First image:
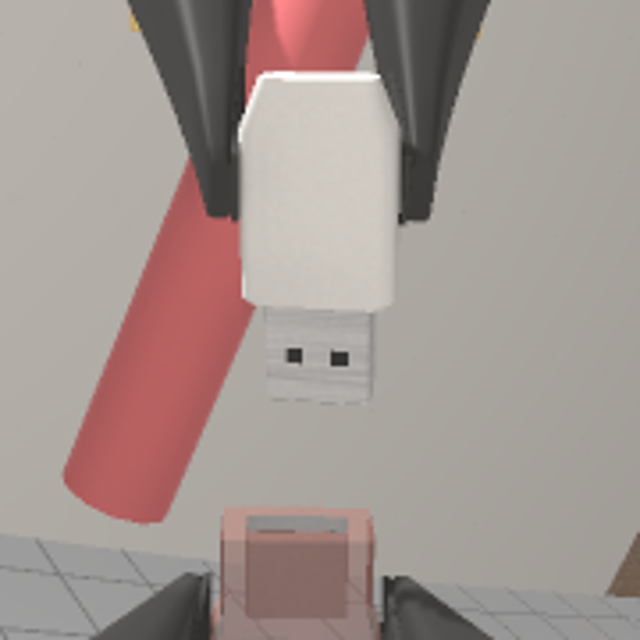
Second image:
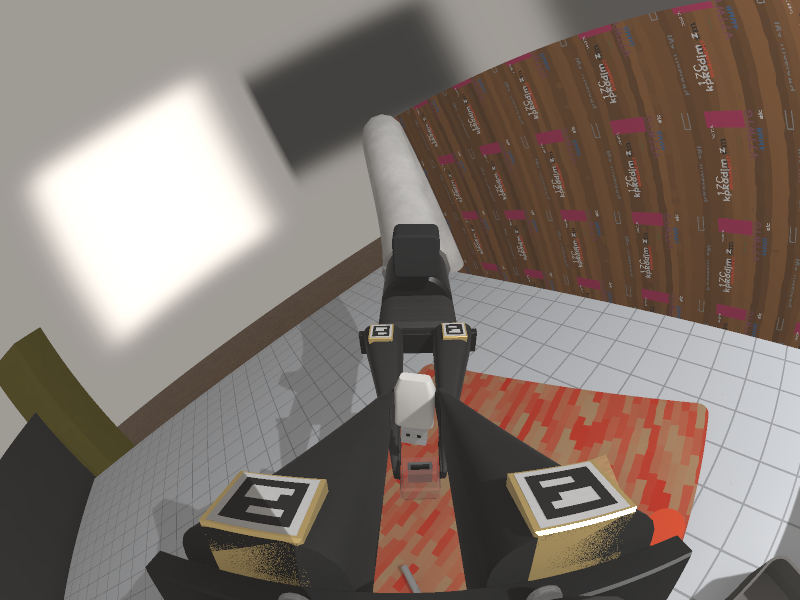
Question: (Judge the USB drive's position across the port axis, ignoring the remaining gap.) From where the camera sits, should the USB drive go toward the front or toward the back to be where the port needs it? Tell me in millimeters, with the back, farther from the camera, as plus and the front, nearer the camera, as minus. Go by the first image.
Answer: +2.3 mm
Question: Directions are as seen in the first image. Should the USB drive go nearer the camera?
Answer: No
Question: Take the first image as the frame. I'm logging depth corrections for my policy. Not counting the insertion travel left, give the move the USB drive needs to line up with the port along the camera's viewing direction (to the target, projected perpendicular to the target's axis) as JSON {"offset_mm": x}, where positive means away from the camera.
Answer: {"offset_mm": 2.3}
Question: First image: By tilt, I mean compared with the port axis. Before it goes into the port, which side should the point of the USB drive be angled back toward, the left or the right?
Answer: It should be angled back toward the left.
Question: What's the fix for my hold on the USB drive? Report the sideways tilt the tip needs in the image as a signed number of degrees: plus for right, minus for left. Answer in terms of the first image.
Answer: -2°
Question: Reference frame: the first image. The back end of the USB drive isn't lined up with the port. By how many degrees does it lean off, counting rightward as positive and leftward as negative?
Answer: -2°
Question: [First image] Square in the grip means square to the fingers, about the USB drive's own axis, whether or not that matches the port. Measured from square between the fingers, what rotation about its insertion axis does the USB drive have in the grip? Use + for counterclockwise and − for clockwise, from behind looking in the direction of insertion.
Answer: -13°
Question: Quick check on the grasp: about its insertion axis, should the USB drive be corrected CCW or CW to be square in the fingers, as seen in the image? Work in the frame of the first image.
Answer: CCW
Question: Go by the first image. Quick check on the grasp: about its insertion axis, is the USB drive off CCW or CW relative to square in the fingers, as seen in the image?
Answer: CW
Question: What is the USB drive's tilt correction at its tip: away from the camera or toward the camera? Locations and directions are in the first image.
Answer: The tip needs 6° toward the camera.
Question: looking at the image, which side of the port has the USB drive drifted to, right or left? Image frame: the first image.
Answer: right
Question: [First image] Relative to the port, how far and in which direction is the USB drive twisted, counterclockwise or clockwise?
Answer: It's twisted 13° clockwise.
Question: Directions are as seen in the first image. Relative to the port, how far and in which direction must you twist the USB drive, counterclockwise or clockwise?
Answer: Twist it 13° counterclockwise.
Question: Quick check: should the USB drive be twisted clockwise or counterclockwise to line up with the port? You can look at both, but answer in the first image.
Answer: counterclockwise
